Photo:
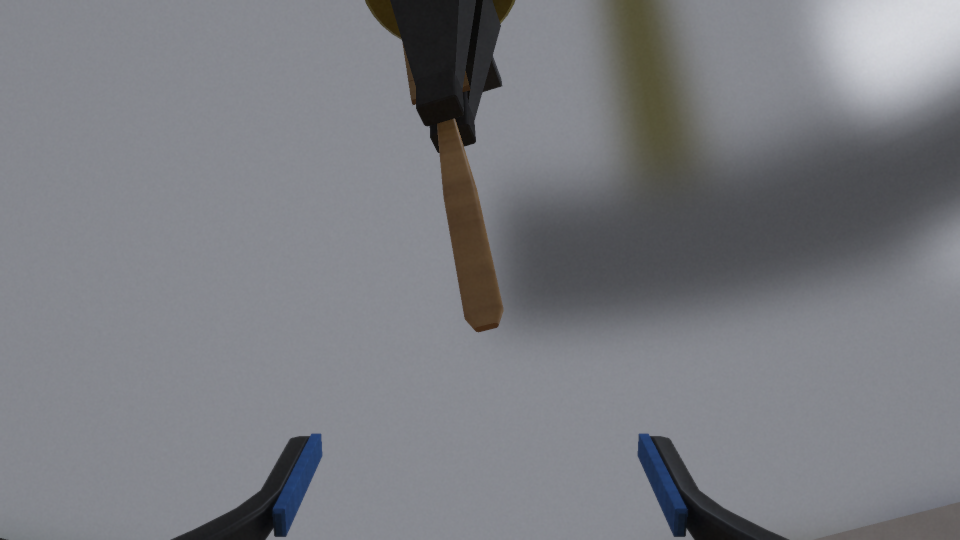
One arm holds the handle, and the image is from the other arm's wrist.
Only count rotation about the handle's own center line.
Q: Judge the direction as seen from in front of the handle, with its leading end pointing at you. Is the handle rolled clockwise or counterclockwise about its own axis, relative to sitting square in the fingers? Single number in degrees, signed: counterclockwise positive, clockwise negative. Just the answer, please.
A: -7
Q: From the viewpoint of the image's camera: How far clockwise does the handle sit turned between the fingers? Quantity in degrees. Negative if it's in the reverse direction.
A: 7
